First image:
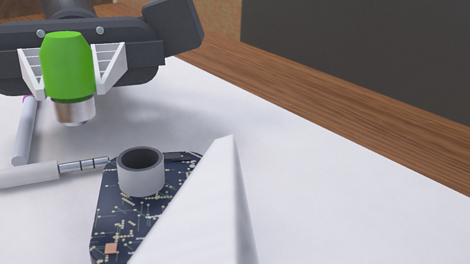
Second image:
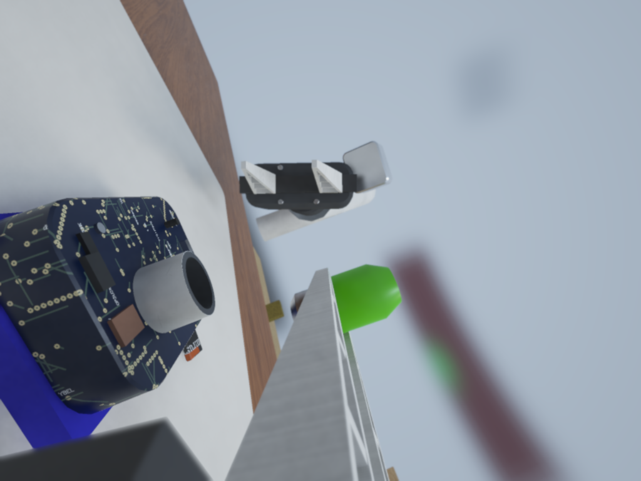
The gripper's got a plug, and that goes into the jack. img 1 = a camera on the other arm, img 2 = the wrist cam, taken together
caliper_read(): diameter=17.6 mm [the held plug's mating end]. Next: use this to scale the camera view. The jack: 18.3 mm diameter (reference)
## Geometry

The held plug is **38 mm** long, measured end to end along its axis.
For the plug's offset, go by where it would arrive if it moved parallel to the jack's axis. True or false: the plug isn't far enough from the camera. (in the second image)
False
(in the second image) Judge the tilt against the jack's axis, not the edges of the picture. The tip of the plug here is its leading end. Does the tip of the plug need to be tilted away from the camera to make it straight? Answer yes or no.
no
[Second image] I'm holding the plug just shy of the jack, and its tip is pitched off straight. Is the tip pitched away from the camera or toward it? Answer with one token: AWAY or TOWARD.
AWAY
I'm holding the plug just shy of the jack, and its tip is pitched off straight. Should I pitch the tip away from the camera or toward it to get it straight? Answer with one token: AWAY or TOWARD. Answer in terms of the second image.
TOWARD
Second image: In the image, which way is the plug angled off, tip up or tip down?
Tip up
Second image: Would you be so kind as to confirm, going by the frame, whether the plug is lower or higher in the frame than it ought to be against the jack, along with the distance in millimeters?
Lower, 23.7 mm
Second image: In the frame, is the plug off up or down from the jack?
down
